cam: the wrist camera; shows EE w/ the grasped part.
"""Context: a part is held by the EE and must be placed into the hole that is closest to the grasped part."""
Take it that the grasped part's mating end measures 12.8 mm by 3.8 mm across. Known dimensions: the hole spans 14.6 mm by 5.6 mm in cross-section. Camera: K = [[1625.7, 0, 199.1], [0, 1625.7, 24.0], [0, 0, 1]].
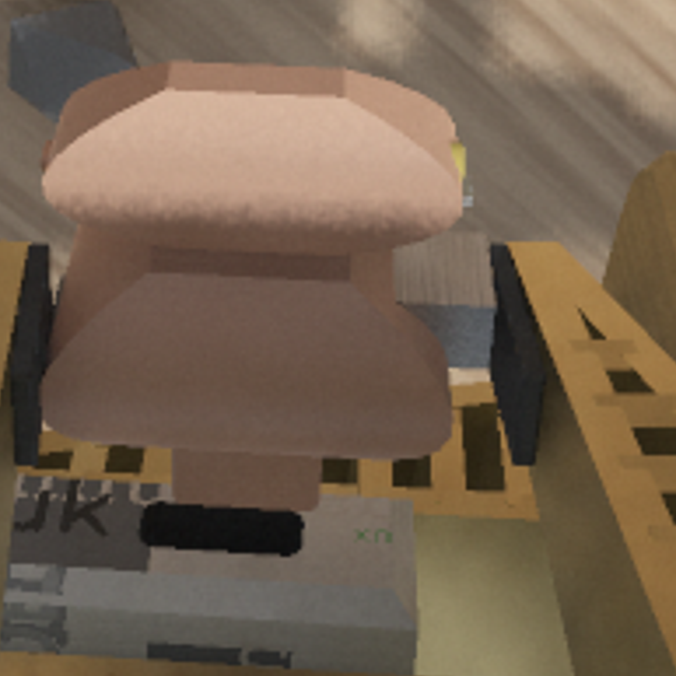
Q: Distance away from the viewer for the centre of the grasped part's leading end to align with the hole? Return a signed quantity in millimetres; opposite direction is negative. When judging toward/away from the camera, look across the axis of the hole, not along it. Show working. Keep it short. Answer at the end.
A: Tip at (245, 492), hole at (221, 528)
Gap along the axis ≈ 5.6 mm
Pushed straight in, it lands at (244, 539)
Its miss has a component of 10.5 px toward the viewer
Scale that way ≈ 8.43 px/mm
Offset = 10.5 / 8.43 = 1.2 mm
=> 1.2
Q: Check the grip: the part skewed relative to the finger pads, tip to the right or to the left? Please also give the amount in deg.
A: 0°
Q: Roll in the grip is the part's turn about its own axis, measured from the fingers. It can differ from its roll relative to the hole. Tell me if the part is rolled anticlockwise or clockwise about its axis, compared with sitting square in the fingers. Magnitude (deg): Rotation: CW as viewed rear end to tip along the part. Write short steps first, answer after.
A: Across its tip, its midline runs from (175, 488) to (315, 496)
Square in the fingers, that would run from (175, 492) to (315, 492)
So it's rolled about 5° clockwise
=> clockwise, 5°
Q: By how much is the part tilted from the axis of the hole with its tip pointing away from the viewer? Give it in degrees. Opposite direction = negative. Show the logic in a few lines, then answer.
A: If it were straight, the part would be seen about 46° from end-on
It's seen about 46° from end-on
Its rear end leans 46 - 46 = 0°
=> 0
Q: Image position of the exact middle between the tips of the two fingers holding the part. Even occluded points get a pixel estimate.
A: (266, 285)
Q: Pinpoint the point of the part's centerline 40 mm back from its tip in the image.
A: (255, 98)
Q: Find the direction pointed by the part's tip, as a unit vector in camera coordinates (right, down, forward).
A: [-0.01, 0.88, 0.48]
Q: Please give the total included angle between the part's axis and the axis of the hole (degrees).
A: 0°
